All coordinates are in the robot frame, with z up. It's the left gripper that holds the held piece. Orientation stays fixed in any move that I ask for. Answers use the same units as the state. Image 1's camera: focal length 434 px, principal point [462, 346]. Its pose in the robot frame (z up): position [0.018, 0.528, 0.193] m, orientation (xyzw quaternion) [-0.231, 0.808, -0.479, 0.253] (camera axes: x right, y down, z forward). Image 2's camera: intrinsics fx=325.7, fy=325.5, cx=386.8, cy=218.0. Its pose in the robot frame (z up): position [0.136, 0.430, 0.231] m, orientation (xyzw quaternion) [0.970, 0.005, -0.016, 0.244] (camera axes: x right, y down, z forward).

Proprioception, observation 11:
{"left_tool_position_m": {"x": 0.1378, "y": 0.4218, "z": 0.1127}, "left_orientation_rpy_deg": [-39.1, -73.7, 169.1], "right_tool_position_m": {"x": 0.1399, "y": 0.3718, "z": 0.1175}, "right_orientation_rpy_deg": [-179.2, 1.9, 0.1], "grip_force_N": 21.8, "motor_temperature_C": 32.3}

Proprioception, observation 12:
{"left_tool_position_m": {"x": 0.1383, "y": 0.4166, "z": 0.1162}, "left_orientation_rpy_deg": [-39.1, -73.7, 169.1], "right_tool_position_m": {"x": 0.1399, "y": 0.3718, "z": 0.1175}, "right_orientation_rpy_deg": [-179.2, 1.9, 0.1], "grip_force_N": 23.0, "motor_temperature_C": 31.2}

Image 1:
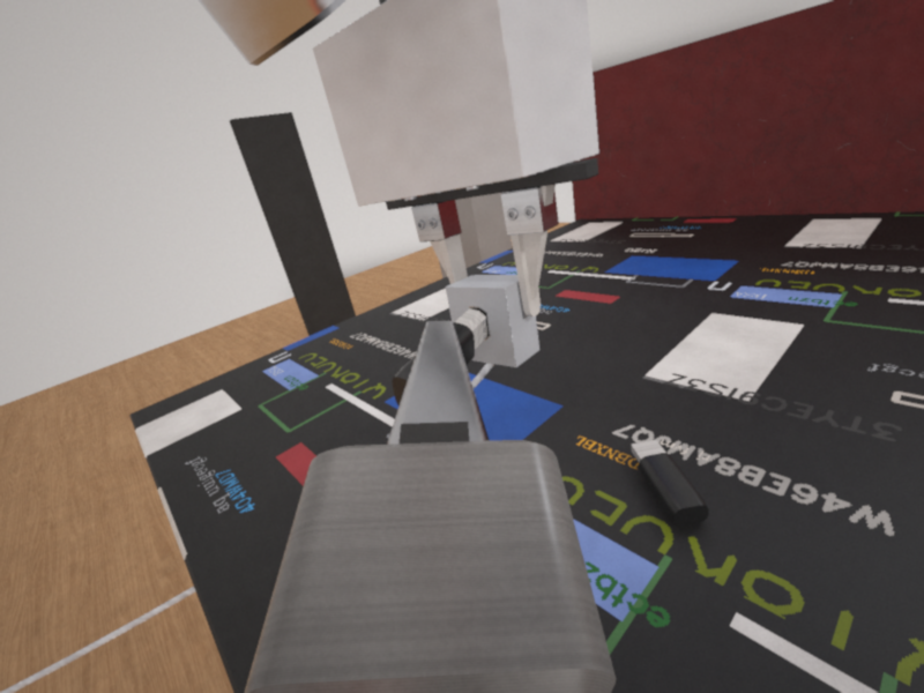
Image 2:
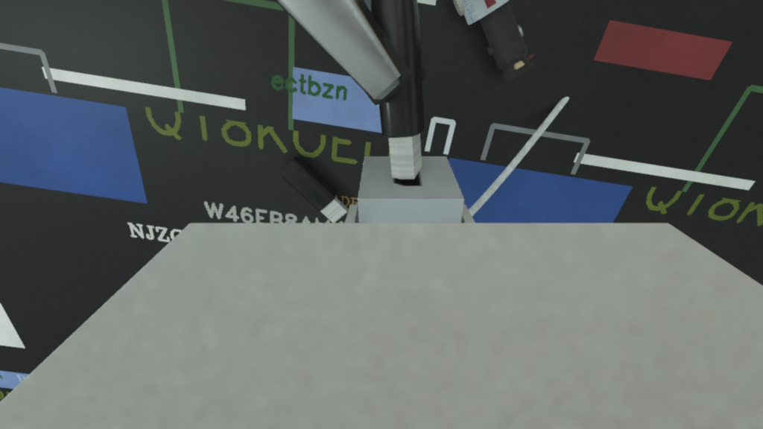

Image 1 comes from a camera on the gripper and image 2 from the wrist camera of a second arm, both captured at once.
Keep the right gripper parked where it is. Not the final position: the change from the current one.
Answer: {"x": 0.0000, "y": 0.0000, "z": 0.0000}
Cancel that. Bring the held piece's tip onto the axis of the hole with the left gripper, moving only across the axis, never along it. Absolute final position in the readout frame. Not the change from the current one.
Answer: {"x": 0.1383, "y": 0.4166, "z": 0.1161}
